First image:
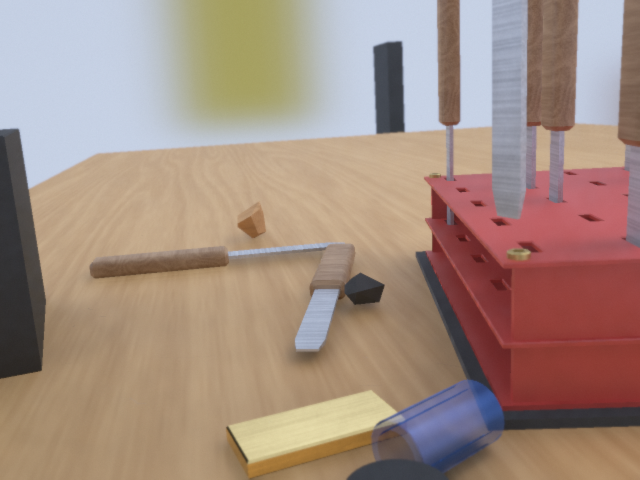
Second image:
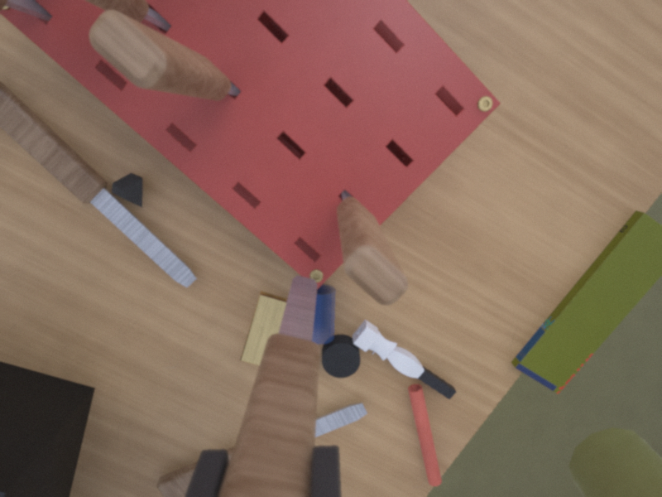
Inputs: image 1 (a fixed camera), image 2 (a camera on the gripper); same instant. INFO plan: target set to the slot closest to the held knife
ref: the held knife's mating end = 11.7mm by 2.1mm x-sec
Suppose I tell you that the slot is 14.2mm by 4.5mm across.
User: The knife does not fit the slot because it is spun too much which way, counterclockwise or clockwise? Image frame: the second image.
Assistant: counterclockwise
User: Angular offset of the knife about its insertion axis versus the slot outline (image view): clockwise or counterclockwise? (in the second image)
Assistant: counterclockwise
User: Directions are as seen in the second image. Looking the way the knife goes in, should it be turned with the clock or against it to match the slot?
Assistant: With it
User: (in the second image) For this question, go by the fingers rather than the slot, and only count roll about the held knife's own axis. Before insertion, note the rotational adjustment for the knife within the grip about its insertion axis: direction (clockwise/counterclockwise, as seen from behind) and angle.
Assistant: Counterclockwise, 16°
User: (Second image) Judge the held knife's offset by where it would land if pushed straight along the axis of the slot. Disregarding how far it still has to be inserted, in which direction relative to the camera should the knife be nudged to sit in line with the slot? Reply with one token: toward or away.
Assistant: toward
